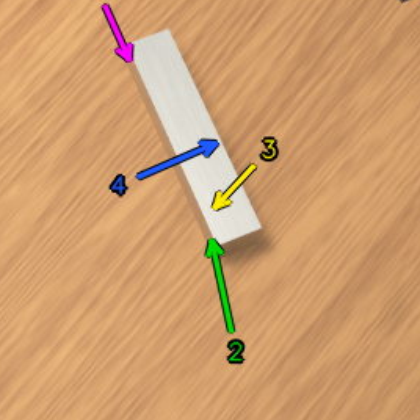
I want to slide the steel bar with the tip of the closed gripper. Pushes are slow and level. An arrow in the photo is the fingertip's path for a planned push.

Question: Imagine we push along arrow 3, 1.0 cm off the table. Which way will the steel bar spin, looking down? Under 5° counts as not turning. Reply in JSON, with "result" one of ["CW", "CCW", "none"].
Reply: {"result": "CW"}
